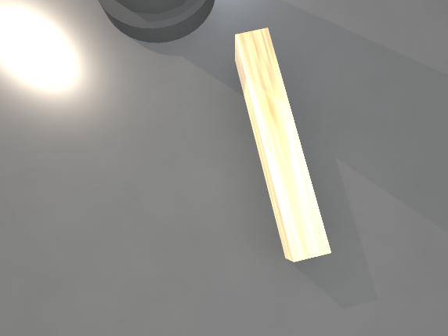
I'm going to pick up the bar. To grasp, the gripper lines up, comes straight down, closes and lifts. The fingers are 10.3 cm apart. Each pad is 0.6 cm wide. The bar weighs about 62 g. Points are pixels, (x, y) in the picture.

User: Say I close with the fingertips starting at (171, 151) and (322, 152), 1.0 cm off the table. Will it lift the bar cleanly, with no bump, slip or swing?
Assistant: Yes
